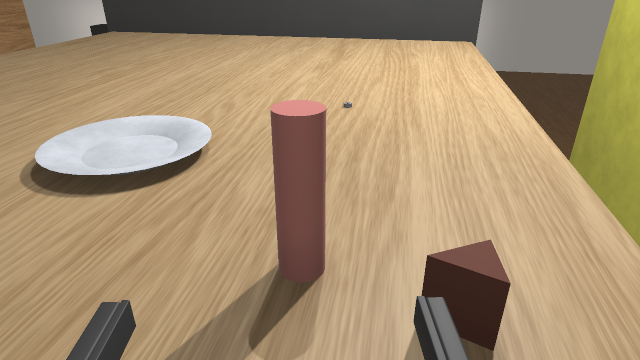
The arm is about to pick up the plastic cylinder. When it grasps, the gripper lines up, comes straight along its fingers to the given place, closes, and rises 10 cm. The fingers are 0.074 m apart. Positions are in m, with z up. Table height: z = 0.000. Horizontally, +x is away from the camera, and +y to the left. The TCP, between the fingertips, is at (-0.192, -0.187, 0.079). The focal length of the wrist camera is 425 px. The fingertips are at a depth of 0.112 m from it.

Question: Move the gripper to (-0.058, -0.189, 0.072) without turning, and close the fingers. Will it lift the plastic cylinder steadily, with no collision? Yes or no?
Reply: Yes

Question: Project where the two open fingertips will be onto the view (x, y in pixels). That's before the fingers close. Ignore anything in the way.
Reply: (234, 147) and (368, 146)

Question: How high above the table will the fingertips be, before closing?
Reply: 0.072 m

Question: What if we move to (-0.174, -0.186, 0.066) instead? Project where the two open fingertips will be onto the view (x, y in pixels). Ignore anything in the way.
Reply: (162, 302) and (395, 298)

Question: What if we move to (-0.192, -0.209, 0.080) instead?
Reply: (219, 310) and (500, 306)

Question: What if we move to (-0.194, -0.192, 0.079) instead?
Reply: (149, 316) and (433, 312)

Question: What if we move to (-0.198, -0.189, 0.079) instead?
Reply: (136, 327) and (429, 322)
